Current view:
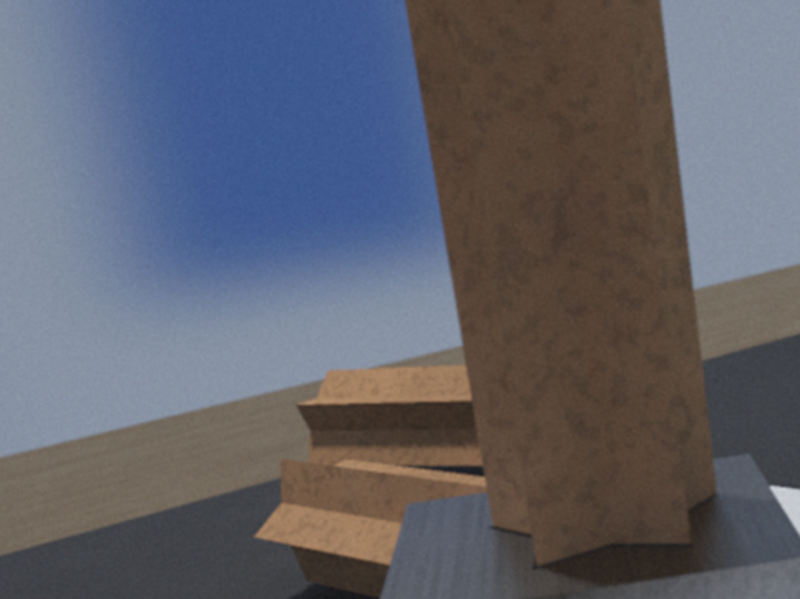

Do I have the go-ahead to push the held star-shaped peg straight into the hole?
Yes. It's lined up and straight, so slide it straight in.
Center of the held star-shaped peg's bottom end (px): (607, 520)
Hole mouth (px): (606, 522)
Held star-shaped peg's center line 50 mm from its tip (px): (569, 249)
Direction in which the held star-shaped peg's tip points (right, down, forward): [0.13, 0.95, 0.28]
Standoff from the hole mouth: 0.2 mm
